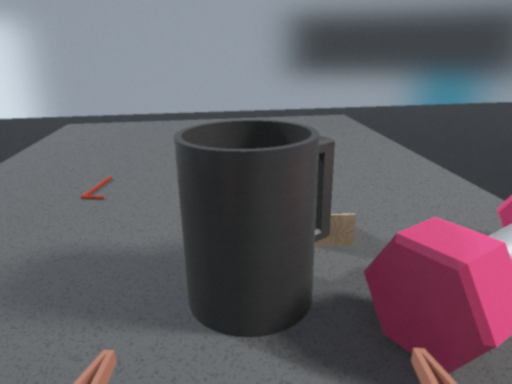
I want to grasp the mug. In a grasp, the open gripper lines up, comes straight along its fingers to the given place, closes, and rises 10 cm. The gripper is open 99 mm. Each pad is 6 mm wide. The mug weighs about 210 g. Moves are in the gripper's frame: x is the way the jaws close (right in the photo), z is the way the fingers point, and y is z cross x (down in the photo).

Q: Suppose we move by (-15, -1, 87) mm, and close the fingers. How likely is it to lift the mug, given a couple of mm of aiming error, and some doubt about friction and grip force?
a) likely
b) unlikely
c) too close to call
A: a

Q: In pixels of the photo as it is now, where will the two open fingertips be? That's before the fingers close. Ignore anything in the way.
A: (142, 235) and (326, 234)

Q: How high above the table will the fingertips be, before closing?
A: 44 mm

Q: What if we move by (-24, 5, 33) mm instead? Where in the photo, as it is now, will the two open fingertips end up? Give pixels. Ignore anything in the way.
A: (86, 307) and (322, 306)

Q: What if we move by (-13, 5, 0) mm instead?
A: (78, 367) and (370, 366)
